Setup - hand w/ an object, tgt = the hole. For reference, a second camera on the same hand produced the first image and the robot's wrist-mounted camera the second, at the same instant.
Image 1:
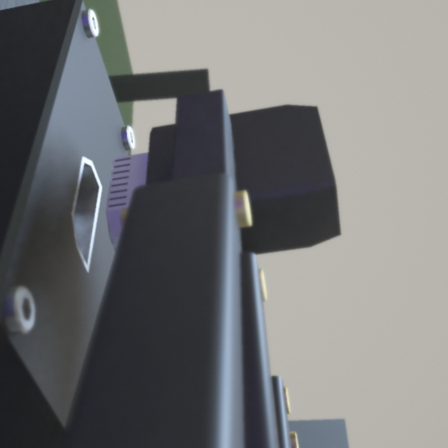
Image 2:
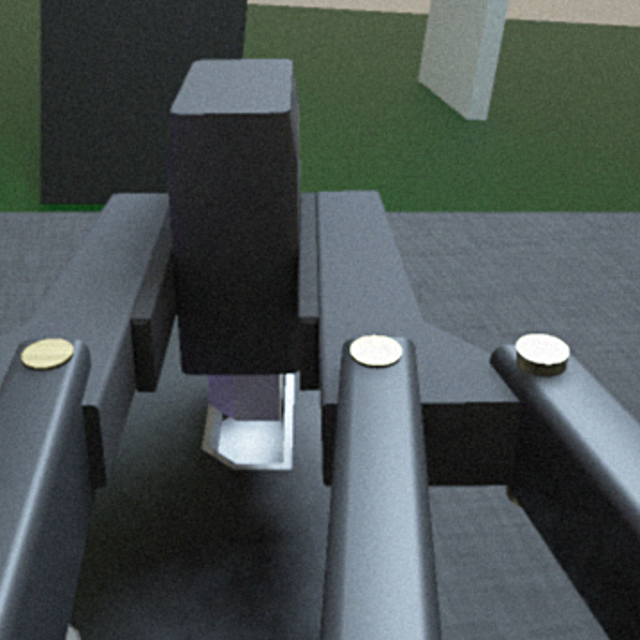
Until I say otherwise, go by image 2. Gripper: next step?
It's lined up and straight, so guide it straight in.
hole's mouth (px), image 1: (86, 206)
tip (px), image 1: (116, 201)
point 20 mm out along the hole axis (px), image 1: (180, 191)
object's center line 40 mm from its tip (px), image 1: (310, 170)
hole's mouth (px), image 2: (250, 409)
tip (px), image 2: (249, 371)
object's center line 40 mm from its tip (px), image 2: (238, 109)
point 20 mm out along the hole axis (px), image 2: (245, 289)
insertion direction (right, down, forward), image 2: [0.02, 0.94, 0.35]
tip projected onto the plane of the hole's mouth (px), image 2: (250, 408)
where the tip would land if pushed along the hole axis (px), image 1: (86, 205)
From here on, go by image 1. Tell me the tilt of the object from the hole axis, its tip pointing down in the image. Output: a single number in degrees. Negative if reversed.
0.1
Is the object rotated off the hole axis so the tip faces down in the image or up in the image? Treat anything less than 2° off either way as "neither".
neither
